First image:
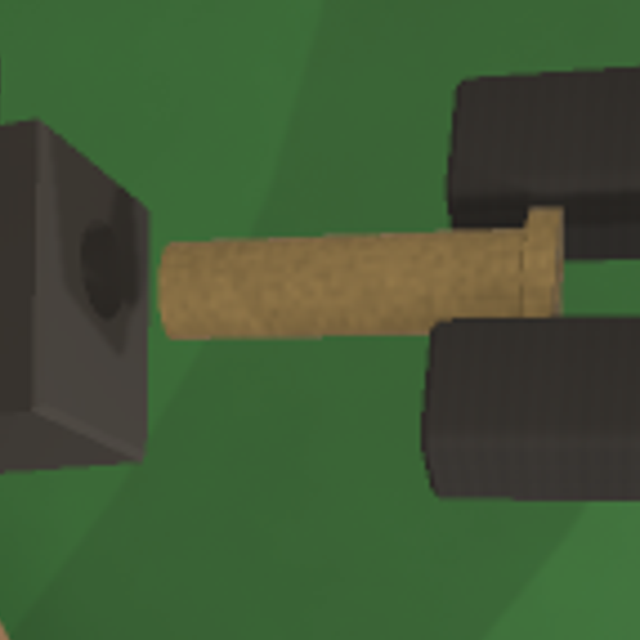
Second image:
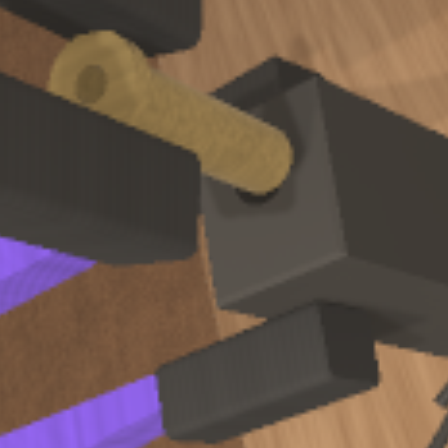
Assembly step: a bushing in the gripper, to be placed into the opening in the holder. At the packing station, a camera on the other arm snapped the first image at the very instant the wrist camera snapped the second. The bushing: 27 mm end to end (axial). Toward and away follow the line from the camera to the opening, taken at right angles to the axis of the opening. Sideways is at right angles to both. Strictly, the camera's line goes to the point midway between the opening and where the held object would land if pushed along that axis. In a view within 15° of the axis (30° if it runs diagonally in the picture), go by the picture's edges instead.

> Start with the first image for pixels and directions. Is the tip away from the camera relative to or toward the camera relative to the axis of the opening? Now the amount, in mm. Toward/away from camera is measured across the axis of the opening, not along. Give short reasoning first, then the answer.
The first image: tip at (172, 291), opening at (103, 269)
The second image: tip at (262, 159), opening at (259, 172)
Let g be the gap along the axis, d the offset away from the first image's camera, and s the offset downward in the first image
s ≈ 2.1 mm
In the first image it looks 4.7 mm out along the axis: 0.9 g + 0.43 d = 4.7
In the second image it looks -1.2 mm across the axis (down is positive): -0.82 d + 0.57 s = -1.2
Solving: g = 3.8 mm, d = 2.9 mm
Answer: Away, 2.9 mm
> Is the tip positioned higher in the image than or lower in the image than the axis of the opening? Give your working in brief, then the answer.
Tip at (172, 291), opening at (103, 269)
Gap along the axis ≈ 3.9 mm
Pushed straight in, it lands at (123, 297)
Its miss has a component of 30.3 px down in the image
Scale that way ≈ 14.56 px/mm
Offset = 30.3 / 14.56 = 2.1 mm
Answer: Lower
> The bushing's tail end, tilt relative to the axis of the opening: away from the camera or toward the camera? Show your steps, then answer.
If it were straight, the bushing would be seen about 67° from end-on
It's seen about 73° from end-on
Its tail end leans 73 - 67 = 6° away from the camera, so its tip points toward the camera
Answer: Away
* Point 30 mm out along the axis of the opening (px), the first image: (531, 210)
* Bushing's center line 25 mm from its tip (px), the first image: (529, 280)
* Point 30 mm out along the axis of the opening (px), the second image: (35, 93)
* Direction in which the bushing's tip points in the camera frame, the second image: [0.48, 0.02, 0.87]
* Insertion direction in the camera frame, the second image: [0.60, 0.04, 0.80]
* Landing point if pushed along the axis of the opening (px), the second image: (286, 168)
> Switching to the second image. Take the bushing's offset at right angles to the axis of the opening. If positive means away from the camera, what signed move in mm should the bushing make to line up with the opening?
+3.4 mm
